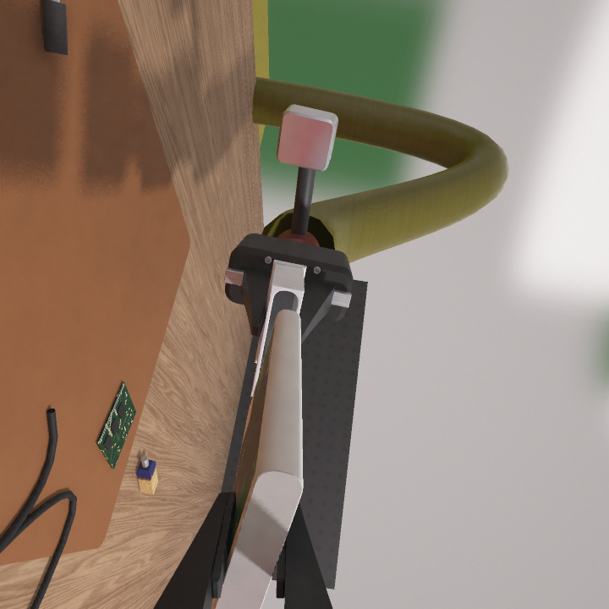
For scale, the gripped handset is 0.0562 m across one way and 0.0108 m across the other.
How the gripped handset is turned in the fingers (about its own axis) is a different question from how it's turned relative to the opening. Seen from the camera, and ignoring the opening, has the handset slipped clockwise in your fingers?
Yes

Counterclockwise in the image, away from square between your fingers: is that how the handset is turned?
No

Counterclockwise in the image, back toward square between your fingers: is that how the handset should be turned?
Yes

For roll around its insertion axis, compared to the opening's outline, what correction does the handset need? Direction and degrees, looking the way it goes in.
Counterclockwise 5°

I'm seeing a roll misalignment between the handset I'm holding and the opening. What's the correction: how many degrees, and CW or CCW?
5° CCW

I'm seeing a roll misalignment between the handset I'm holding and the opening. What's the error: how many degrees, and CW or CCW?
5° CW
